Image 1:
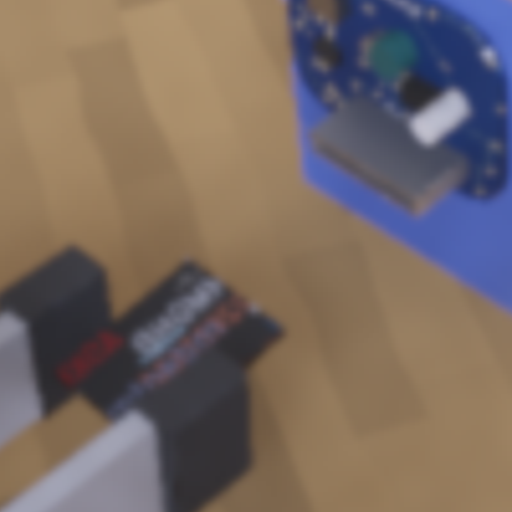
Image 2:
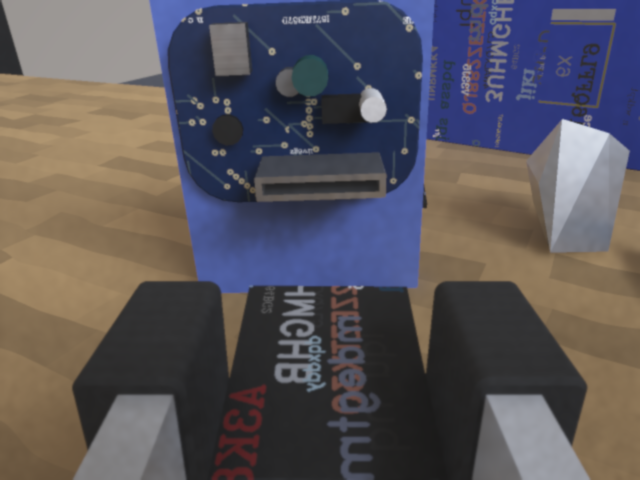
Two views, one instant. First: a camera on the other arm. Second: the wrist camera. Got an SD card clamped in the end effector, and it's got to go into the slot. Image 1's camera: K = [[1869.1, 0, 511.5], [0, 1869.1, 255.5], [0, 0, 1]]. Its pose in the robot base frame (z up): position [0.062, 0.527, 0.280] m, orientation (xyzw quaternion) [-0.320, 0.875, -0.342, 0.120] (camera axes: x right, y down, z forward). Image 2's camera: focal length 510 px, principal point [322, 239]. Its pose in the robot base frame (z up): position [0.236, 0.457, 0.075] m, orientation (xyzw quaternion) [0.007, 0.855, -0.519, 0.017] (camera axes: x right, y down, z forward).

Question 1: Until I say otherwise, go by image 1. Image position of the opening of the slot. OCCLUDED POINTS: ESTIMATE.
[362, 174]

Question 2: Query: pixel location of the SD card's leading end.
[237, 295]

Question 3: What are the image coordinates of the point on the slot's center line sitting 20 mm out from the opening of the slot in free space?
[285, 234]

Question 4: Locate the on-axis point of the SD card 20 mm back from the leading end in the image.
[153, 367]

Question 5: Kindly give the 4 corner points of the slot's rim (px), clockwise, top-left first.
[313, 138], [411, 200], [411, 210], [314, 149]

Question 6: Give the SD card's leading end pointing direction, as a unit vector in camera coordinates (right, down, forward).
[0.65, -0.61, 0.45]

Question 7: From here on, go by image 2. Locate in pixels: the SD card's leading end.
[328, 290]

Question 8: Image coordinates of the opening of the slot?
[320, 187]

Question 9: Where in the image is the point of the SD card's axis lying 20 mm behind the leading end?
[327, 392]

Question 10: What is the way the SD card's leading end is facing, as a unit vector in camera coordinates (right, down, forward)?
[0.01, -0.53, 0.85]

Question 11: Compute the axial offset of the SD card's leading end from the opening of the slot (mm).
33.7

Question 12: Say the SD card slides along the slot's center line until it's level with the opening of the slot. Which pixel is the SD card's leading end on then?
[327, 203]

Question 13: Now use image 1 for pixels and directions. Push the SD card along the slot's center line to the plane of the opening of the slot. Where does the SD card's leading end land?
[368, 191]

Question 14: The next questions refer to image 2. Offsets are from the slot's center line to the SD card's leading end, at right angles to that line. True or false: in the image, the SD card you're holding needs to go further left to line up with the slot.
True

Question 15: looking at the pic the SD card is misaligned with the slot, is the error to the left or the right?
to the right

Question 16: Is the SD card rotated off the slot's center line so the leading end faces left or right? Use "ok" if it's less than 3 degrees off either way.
ok

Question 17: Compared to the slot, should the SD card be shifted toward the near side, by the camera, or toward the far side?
Toward the near side, 3.6 mm.

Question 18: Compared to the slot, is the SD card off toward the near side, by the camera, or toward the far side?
Toward the far side, 3.6 mm.

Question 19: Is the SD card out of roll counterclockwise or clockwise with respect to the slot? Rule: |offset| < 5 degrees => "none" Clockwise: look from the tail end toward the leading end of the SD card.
none

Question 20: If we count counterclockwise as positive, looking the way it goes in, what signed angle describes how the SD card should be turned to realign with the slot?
2°

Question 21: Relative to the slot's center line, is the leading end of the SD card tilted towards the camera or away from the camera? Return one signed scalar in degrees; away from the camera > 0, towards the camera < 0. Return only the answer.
-5

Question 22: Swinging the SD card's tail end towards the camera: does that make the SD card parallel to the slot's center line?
yes
